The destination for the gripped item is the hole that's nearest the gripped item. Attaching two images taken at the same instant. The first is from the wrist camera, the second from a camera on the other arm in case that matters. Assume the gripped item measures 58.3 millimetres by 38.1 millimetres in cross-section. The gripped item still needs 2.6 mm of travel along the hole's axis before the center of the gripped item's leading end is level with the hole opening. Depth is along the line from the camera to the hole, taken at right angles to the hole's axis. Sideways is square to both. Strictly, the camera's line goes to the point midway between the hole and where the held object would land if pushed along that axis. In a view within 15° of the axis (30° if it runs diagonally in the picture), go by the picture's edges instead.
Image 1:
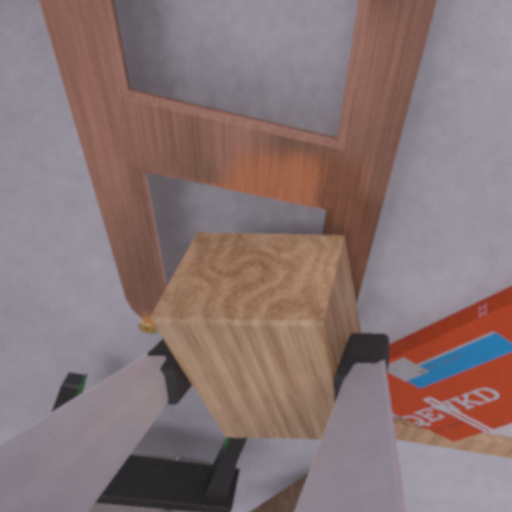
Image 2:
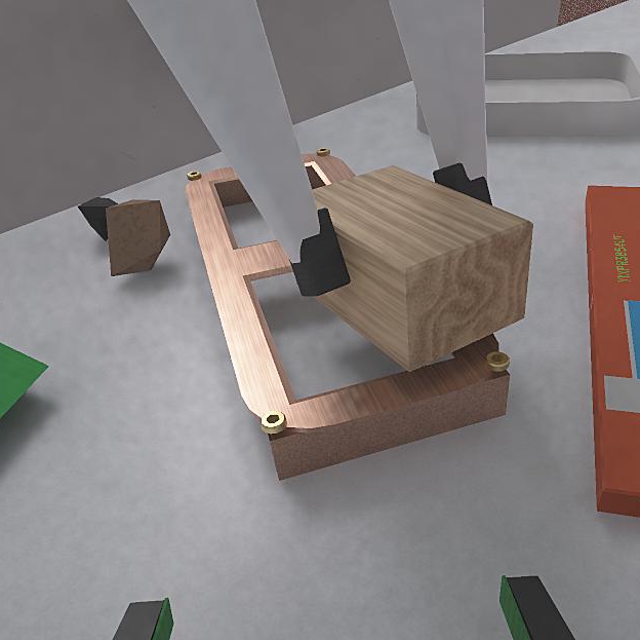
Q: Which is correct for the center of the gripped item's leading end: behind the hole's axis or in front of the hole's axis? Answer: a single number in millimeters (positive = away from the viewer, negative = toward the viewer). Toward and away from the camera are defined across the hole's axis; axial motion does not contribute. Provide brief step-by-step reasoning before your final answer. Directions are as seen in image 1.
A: Image 1: leading end at (293,301), hole at (238,270)
Image 2: leading end at (402,302), hole at (342,312)
Let g be the gap along the axis, d the offset away from image 1's camera, and s the offset to the right in image 1
s ≈ 17.5 mm
In image 1 it looks 3.5 mm out along the axis: 0.83 g + 0.56 d - 0.04 s = 3.5
In image 2 it looks 1.0 mm out along the axis: 0.84 g - 0.55 d + 0.04 s = 1.0
Solving: g = 2.7 mm, d = 3.5 mm
Final answer: +3.5
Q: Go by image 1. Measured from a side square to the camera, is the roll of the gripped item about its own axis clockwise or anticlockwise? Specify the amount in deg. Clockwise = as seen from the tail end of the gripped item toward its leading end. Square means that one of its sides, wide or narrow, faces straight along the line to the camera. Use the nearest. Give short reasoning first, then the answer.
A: Across its leading end, its midline runs from (232,299) to (354,302)
Square to the camera, that would run from (230,285) to (352,315)
So it's rolled about 21° anticlockwise
Final answer: 21° anticlockwise
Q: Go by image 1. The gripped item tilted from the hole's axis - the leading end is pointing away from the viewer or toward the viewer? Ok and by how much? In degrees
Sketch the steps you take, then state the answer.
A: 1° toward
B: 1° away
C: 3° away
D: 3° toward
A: Leading end at (293,301)
20 mm back along its center line: (274,361)
If it were straight, that would be at (274,363)
The difference has a component of 1.6 px toward the viewer
At about 1.81 px/mm, that's 1.6 / 1.81 = 0.9 mm
Its tail end leans asin(0.9 / 20) = 3° that way, so its leading end points away from the viewer
Final answer: C
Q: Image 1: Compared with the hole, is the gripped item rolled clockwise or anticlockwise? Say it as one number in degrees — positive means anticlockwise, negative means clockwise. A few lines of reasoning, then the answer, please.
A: Across its leading end, its midline runs from (232,299) to (354,302)
Matched to the hole, that would run from (229,289) to (353,311)
So it's rolled about 15° anticlockwise
Final answer: +15
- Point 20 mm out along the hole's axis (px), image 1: (212,331)
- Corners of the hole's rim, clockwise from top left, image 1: (142,173), (325,212), (305,339), (169,316)
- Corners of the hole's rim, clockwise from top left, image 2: (249,277), (376,249), (455,355), (295,397)
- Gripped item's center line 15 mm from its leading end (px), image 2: (400,254)
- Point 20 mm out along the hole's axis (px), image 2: (335,250)
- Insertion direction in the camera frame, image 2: [0.06, 0.75, 0.65]
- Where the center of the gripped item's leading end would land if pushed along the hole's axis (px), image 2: (402,310)
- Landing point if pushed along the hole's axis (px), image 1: (295,293)
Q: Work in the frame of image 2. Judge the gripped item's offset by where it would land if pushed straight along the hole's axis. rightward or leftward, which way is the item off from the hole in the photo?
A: rightward
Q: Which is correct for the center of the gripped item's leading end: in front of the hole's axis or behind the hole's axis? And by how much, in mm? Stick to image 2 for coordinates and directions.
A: 1.2 mm in front
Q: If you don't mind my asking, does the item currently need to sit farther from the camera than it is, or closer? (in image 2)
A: farther
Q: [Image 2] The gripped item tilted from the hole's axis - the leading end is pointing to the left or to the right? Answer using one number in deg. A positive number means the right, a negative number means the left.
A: +1
